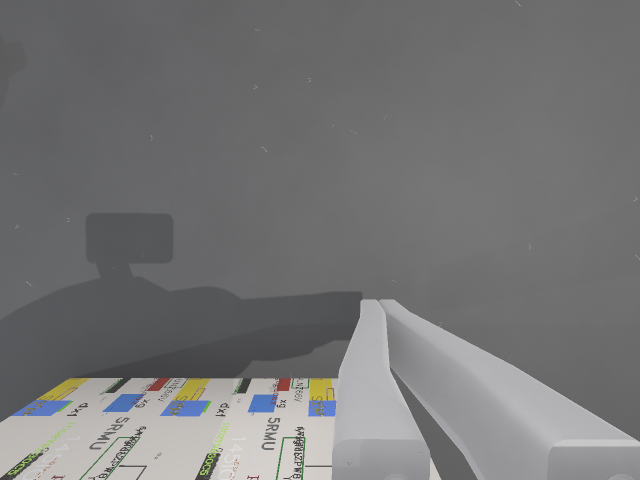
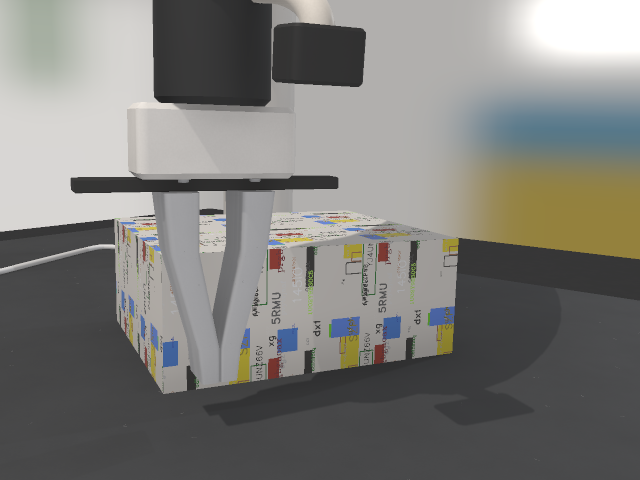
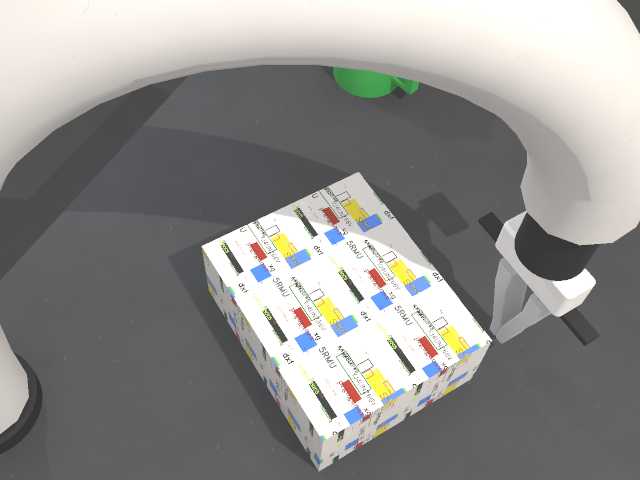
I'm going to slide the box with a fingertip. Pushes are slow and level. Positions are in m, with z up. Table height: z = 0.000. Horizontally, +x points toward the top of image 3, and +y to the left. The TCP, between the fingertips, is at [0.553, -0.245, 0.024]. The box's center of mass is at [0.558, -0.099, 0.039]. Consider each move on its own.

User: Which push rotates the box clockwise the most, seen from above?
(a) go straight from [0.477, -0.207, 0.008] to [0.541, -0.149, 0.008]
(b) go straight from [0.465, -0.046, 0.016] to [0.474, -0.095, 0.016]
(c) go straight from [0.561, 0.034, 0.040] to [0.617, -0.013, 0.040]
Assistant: (c)

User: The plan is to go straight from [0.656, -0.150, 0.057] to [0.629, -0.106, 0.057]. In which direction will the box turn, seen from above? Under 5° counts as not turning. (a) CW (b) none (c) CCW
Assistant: c

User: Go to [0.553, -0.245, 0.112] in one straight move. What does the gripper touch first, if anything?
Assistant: Nothing

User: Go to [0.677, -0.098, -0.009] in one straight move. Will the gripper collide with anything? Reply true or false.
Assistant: true

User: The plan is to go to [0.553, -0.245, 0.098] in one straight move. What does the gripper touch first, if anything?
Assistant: Nothing

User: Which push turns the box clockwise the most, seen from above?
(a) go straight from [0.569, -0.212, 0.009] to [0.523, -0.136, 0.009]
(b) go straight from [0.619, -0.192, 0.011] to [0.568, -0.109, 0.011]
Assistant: (a)

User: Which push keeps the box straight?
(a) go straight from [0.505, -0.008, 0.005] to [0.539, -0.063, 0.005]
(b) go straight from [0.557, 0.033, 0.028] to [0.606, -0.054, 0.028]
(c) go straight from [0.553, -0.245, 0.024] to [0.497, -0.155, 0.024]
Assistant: (a)

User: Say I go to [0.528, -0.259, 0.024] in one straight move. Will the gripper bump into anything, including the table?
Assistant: No.
